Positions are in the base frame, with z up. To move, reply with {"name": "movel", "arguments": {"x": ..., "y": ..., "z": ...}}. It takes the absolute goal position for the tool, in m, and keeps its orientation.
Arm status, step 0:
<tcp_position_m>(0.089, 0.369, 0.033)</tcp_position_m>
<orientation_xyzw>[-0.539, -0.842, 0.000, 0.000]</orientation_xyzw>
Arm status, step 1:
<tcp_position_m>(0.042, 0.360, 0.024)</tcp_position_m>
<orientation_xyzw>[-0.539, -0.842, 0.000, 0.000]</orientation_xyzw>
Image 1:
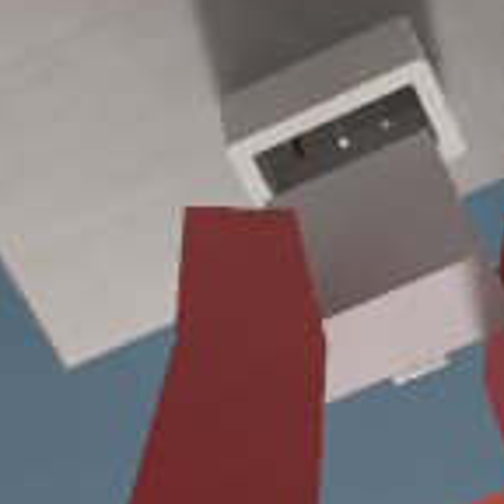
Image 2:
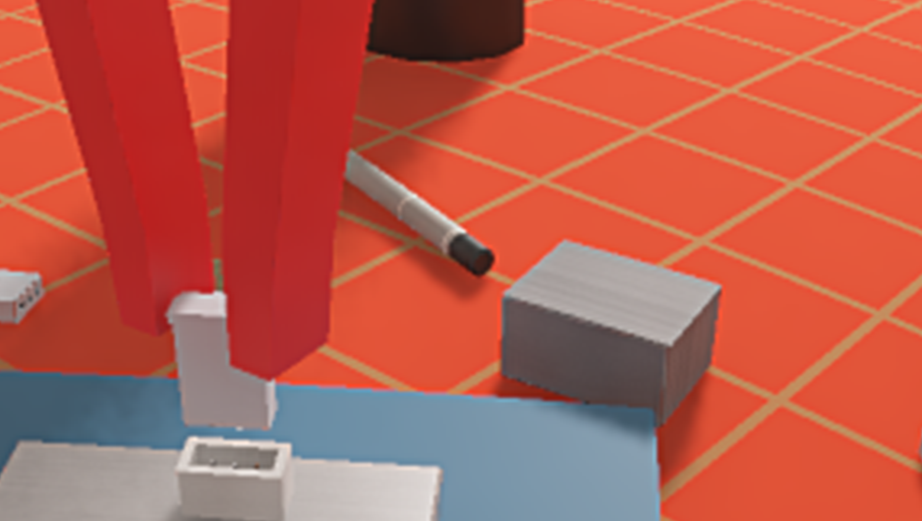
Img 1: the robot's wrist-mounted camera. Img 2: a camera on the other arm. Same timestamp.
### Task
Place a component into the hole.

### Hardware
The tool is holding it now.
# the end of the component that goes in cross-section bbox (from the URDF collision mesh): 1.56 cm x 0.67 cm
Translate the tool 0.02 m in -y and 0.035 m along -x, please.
{"name": "movel", "arguments": {"x": 0.007, "y": 0.340, "z": 0.024}}

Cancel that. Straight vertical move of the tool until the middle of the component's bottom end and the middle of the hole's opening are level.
{"name": "movel", "arguments": {"x": 0.042, "y": 0.360, "z": 0.015}}
